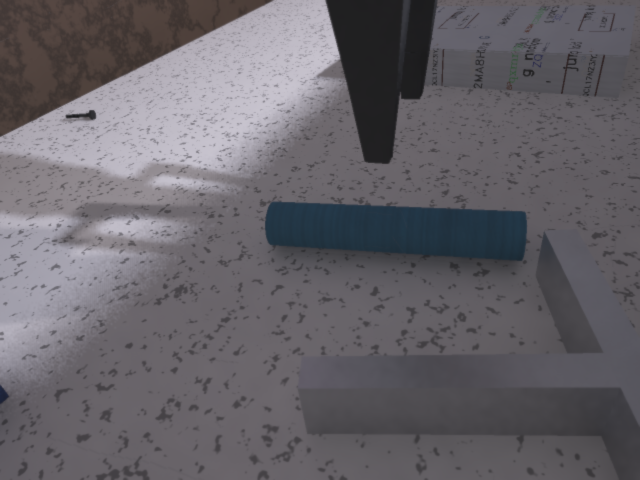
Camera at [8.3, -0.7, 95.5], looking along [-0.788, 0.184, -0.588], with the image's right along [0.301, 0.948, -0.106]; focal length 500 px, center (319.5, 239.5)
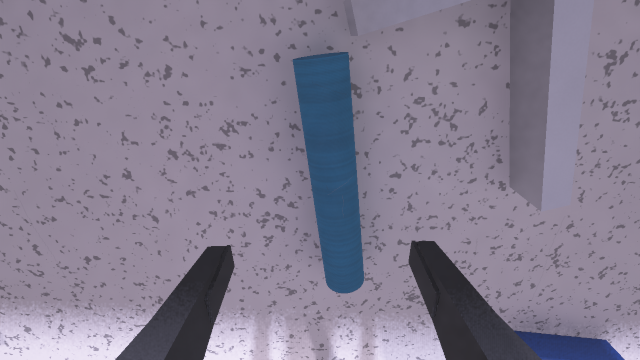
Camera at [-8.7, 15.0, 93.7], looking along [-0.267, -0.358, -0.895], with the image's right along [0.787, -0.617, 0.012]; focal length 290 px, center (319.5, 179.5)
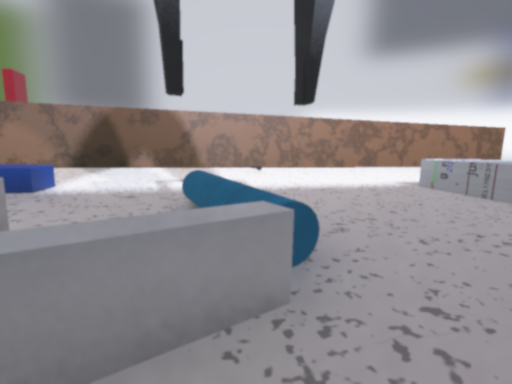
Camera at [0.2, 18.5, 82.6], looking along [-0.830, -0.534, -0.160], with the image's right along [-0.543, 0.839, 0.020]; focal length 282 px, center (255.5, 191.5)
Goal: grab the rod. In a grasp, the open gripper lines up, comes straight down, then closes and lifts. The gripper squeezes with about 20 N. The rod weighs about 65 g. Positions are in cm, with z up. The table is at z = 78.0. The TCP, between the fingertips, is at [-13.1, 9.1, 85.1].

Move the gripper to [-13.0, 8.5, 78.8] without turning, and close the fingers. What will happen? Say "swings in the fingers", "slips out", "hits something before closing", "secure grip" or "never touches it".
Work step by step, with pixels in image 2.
Open fingertips: [269, 185] and [385, 182]
Their height above the table: 0.8 cm
Way in: clear.
The fingers overlap it by 1.8 cm from their tips.
Width at the pads: 2.6 cm
Once gripped, the pads press on it about 5° from head-on.
Weight: about 65 g
Center of mass: [334, 187], 0.0 cm horizontally from the middle of where it's gripped
The pads can hold that.
Answer: secure grip
